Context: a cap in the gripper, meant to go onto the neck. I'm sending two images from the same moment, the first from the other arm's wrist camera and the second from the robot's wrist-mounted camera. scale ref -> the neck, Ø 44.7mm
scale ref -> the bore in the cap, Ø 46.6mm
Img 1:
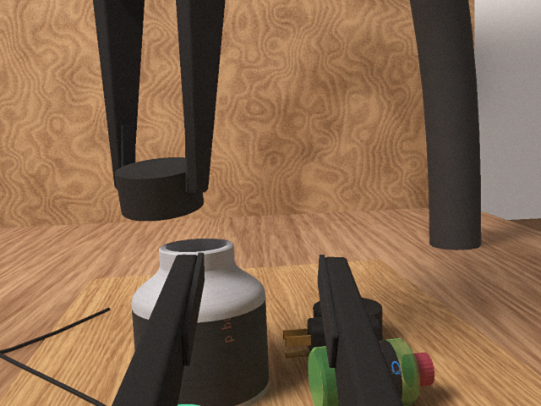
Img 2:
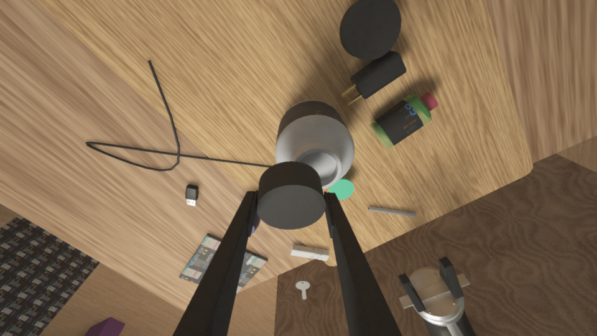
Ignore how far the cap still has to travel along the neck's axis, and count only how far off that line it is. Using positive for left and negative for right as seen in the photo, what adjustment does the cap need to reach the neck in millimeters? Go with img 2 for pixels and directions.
-24.1 mm

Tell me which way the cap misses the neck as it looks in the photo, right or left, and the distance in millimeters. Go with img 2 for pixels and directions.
Left, 24.1 millimeters

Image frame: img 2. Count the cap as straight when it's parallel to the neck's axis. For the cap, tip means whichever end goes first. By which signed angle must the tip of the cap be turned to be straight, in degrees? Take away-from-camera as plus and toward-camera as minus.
+10°

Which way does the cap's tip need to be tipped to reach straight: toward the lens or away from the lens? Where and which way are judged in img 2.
Away from the lens, by 10°.

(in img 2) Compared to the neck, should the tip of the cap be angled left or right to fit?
Right.

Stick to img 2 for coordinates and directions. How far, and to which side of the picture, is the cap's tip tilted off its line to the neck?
3° to the left
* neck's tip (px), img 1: [196, 245]
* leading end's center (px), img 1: [163, 207]
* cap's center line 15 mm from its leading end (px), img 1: [159, 183]
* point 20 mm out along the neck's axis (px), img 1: [194, 212]
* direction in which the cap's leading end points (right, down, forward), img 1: [0.08, 0.95, 0.31]
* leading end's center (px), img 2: [289, 185]
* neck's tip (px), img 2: [317, 170]
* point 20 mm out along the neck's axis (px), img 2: [319, 183]
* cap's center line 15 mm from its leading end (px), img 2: [290, 198]
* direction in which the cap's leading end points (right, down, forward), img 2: [-0.07, -0.65, 0.75]
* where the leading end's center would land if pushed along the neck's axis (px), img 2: [290, 171]
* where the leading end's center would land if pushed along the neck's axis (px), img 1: [165, 242]

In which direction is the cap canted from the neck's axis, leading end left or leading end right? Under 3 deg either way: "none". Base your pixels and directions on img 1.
right
